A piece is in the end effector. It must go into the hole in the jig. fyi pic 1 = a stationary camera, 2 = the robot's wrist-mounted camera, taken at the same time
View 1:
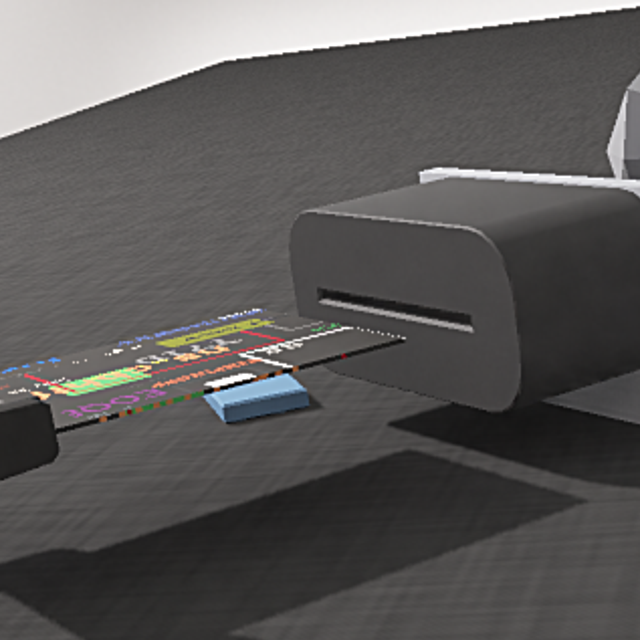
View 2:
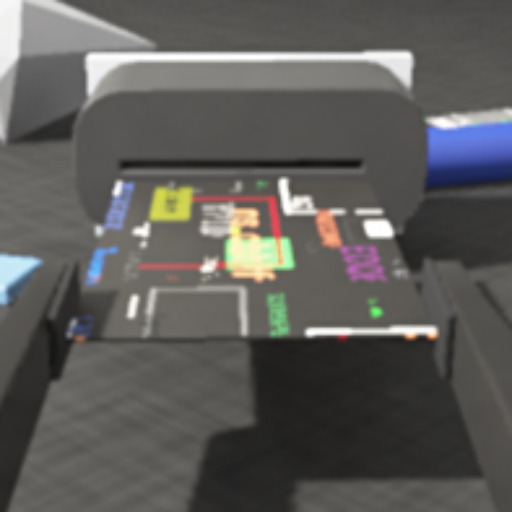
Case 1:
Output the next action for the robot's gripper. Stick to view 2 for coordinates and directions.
It's lined up and straight, so push it straight in.
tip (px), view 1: (328,324)
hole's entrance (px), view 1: (389,308)
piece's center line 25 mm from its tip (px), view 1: (213,353)
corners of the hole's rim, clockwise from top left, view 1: (319,291), (467,317), (468,327), (321,299)
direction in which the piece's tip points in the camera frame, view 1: [0.84, -0.25, 0.49]
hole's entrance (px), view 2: (242,166)
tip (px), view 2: (243,183)
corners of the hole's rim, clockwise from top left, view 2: (123,163), (360,161), (360,169), (124,171)
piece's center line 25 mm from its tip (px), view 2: (245,216)
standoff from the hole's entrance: 14.2 mm
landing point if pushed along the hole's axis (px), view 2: (243,165)
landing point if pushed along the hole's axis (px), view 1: (390,307)
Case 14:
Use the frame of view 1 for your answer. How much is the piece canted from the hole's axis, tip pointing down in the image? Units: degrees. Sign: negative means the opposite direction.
1
